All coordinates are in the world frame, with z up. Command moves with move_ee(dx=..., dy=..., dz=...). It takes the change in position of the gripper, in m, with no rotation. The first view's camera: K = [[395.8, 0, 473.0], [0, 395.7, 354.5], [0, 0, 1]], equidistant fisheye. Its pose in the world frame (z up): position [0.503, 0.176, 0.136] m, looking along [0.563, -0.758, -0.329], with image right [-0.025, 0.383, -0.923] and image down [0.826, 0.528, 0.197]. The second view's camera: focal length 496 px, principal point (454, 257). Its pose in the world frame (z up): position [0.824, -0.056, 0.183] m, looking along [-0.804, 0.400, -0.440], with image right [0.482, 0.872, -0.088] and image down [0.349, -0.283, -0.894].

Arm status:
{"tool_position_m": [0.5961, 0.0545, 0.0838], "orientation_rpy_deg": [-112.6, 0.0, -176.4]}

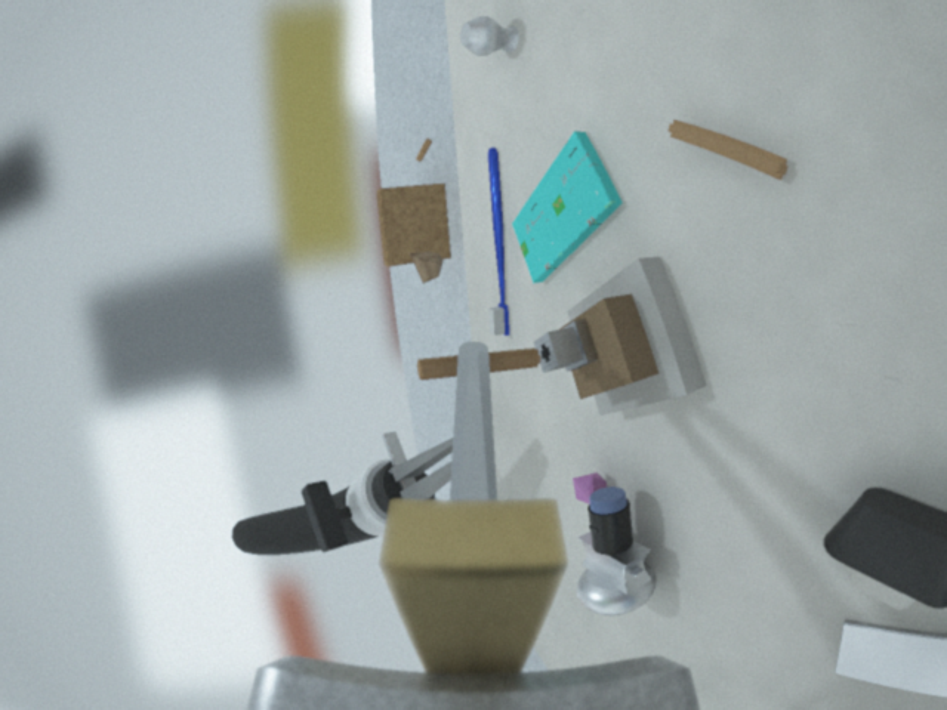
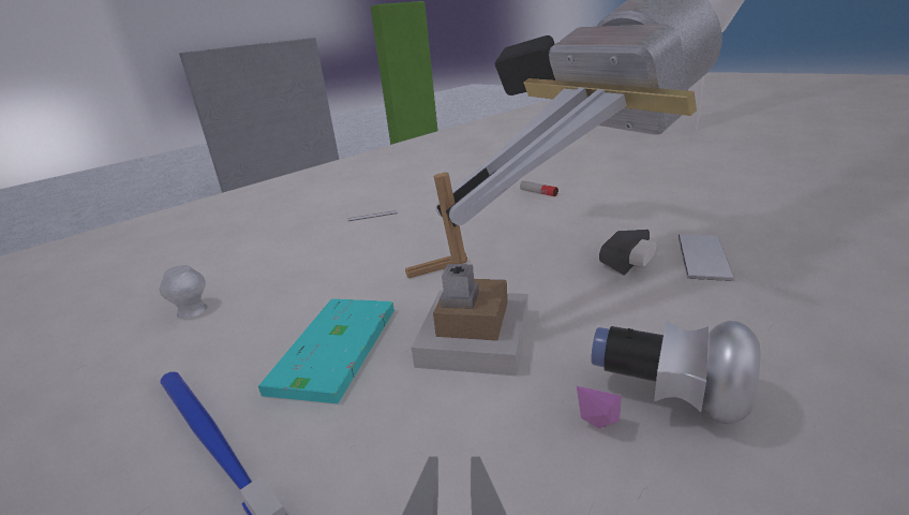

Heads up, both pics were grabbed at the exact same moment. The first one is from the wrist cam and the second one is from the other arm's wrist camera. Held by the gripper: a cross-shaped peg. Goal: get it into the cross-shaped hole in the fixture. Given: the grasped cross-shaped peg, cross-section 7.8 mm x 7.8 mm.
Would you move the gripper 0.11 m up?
move_ee(dx=0.0000, dy=0.0000, dz=0.1100)
